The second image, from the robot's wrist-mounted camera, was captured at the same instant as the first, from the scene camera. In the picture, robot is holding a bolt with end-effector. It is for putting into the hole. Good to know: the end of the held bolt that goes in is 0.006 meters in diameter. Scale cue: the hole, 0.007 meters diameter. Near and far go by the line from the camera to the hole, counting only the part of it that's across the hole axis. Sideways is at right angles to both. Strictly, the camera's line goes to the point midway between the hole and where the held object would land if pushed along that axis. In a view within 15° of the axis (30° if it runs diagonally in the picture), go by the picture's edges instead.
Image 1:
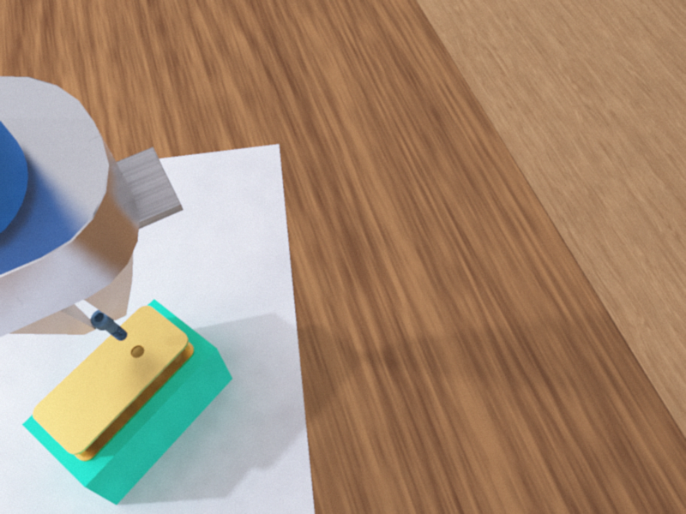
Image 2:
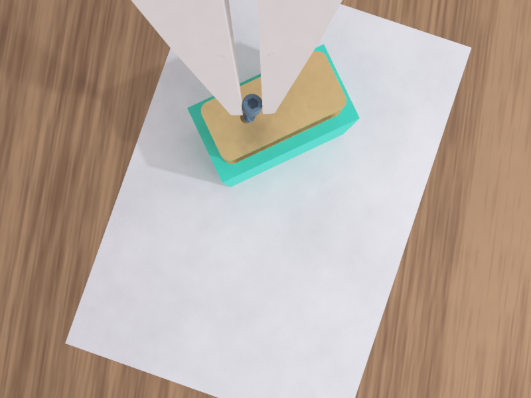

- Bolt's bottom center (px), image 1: (122, 335)
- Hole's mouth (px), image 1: (137, 351)
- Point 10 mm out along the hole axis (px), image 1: (131, 343)
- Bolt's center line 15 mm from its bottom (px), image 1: (107, 324)
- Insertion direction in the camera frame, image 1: [0.04, 0.53, 0.85]
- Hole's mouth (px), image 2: (246, 117)
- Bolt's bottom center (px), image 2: (249, 117)
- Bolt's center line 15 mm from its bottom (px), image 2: (251, 108)
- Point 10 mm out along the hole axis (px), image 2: (245, 112)
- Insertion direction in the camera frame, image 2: [0.01, 0.03, 1.00]
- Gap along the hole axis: 1.4 cm
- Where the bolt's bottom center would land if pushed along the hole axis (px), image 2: (250, 123)
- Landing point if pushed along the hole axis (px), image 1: (131, 347)
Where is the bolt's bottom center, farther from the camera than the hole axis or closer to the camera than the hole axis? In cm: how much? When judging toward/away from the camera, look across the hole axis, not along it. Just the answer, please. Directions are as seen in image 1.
0.4 cm farther
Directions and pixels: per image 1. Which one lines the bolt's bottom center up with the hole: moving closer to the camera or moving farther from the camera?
Closer
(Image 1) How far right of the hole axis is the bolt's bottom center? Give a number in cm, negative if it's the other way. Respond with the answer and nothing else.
-0.1
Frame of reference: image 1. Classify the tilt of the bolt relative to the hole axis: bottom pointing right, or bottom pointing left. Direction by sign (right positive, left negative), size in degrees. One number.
+7
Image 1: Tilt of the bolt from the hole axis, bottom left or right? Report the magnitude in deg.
7 degrees right
